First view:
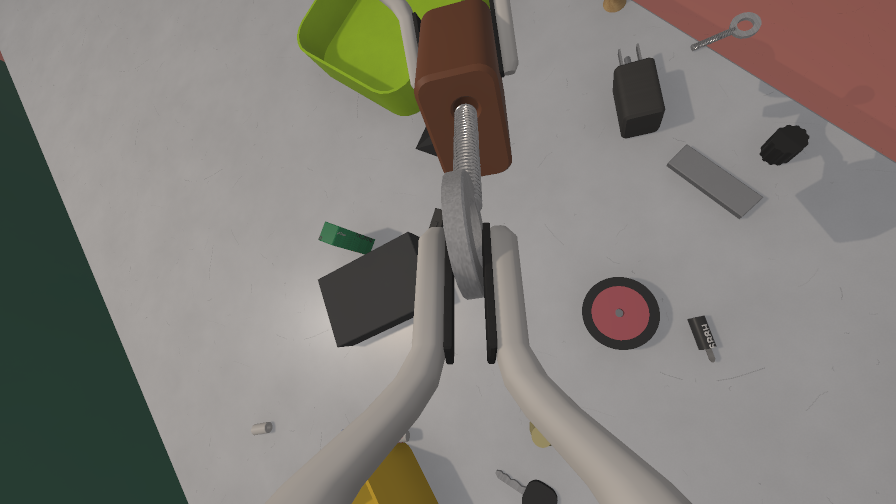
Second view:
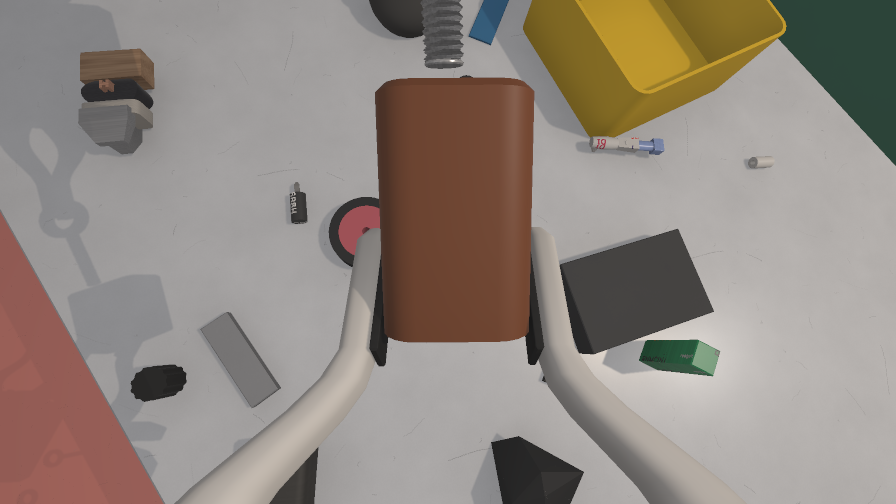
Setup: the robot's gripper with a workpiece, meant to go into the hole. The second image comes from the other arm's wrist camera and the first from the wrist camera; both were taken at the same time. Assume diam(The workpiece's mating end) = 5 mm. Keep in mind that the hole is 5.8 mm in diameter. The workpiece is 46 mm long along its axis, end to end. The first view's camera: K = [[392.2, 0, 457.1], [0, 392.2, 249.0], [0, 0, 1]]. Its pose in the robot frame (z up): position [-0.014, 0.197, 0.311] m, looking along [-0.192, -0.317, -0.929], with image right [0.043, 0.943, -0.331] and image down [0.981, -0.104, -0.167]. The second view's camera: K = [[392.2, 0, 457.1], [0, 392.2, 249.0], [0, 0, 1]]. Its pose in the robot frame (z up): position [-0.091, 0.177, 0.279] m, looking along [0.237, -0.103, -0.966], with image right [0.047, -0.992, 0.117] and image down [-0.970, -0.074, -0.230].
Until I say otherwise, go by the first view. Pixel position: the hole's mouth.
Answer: (465, 109)
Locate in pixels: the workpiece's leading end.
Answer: (465, 114)
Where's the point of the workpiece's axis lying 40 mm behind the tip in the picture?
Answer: (468, 253)
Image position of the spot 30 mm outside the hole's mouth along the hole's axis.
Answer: (468, 215)
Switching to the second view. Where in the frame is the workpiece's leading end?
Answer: (444, 66)
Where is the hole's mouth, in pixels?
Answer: (446, 95)
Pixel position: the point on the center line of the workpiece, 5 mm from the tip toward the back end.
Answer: (442, 20)
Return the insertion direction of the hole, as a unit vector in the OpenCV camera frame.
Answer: [0.01, 0.99, 0.16]
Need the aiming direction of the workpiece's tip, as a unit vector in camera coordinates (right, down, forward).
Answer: [0.03, 0.95, 0.30]
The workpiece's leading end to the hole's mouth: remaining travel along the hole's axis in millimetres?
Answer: 3.2 mm
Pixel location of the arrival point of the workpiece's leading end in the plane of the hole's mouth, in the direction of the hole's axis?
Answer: (444, 93)
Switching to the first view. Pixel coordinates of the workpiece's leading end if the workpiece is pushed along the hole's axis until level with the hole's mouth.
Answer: (465, 104)
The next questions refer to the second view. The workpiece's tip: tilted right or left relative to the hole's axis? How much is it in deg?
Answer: Right, 2 degrees
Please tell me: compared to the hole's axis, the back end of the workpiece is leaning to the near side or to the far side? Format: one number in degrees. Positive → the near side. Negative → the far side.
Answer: 8
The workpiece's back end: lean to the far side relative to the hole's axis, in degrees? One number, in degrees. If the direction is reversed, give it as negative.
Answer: -8
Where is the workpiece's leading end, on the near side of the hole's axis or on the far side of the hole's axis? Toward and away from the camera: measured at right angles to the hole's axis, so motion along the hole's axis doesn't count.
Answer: Near side
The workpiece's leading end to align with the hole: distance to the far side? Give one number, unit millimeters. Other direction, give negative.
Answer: 1.3
